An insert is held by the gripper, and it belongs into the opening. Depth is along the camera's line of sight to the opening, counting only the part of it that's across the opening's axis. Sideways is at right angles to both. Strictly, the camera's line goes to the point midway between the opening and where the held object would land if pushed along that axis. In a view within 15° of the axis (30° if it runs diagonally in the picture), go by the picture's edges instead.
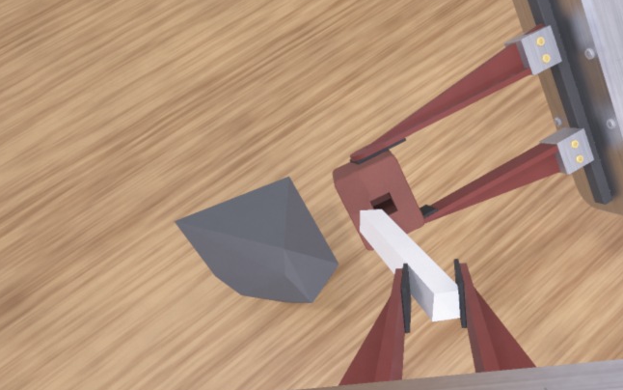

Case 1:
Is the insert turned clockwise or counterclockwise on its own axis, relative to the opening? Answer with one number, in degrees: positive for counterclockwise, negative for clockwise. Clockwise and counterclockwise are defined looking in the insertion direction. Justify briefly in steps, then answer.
Across its leading end, its midline runs from (360, 220) to (381, 219)
Matched to the opening, that would run from (361, 225) to (380, 215)
So it's rolled about 26° clockwise
Answer: -26
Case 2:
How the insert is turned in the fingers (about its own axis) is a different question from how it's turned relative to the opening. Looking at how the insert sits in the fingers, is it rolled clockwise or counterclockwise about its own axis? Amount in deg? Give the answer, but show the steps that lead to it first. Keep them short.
Across its leading end, its midline runs from (360, 220) to (381, 219)
Square in the fingers, that would run from (360, 222) to (381, 218)
So it's rolled about 9° clockwise
Answer: clockwise, 9°
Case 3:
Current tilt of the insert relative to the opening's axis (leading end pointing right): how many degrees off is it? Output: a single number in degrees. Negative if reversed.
-8
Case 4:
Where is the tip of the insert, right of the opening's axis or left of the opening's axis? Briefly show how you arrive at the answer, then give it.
Leading end at (370, 220), opening at (384, 206)
Gap along the axis ≈ 11.3 mm
Pushed straight in, it lands at (367, 213)
Its miss has a component of 17.6 px left
Scale that way ≈ 2.46 px/mm
Offset = 17.6 / 2.46 = 7.2 mm
Answer: left
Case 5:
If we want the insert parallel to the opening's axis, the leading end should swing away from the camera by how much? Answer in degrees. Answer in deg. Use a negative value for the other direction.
+8
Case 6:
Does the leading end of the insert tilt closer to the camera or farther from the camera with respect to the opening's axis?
closer
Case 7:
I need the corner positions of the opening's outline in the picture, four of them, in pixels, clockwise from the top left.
(369, 201), (389, 192), (398, 210), (378, 220)
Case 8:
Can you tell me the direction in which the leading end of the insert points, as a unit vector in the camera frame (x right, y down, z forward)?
[-0.42, -0.33, 0.85]
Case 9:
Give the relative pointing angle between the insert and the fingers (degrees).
22°
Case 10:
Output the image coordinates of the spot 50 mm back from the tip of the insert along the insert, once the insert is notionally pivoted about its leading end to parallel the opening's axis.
(386, 262)
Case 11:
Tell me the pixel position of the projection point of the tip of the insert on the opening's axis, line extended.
(387, 213)
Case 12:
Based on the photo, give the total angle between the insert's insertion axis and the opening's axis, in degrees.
11°
